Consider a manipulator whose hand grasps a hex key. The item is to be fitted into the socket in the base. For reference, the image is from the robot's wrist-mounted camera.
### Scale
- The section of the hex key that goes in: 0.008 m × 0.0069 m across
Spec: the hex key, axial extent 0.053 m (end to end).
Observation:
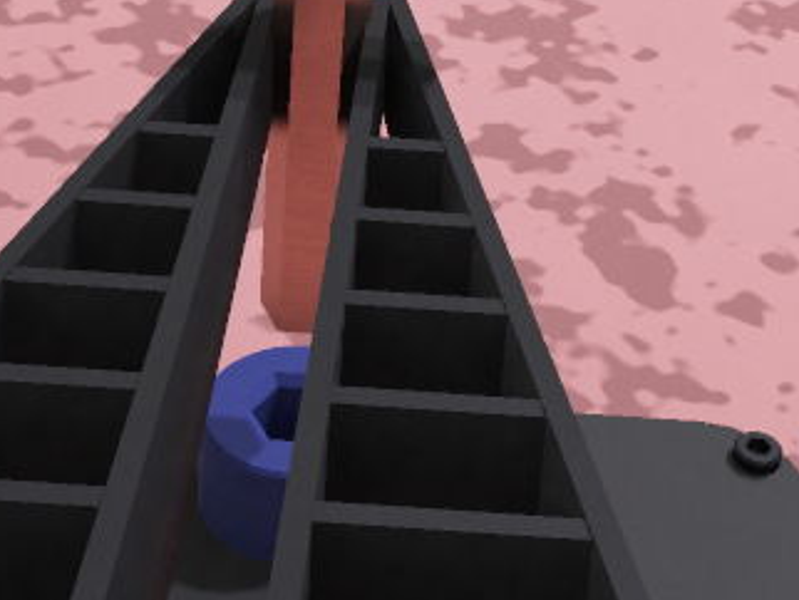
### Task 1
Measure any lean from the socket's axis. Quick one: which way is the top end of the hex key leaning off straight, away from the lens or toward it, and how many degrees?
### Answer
Toward the lens, 5°
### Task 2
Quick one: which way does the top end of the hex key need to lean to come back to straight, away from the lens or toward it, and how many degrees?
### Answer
Away from the lens, 5°
